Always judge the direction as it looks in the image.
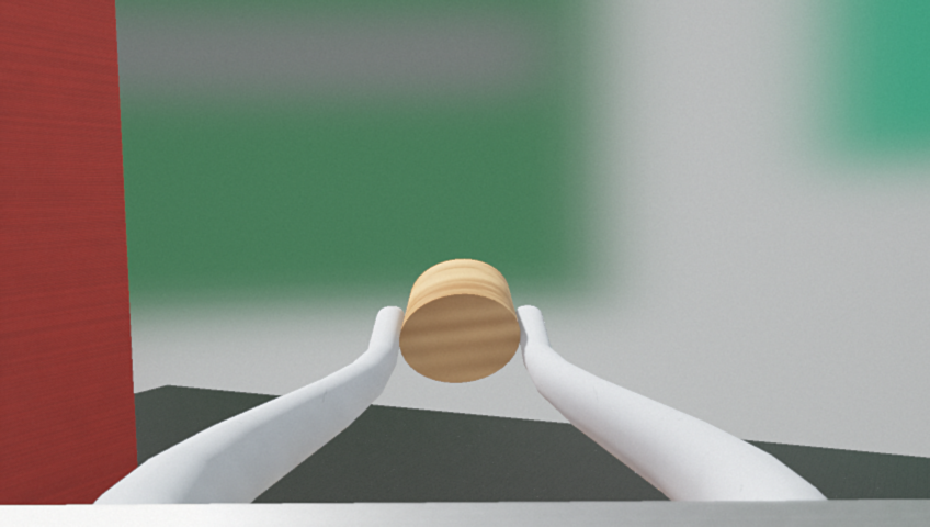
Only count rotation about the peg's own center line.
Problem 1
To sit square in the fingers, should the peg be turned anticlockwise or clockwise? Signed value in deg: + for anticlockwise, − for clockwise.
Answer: -7
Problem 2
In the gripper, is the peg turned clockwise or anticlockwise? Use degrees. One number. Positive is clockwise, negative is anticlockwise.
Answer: -7
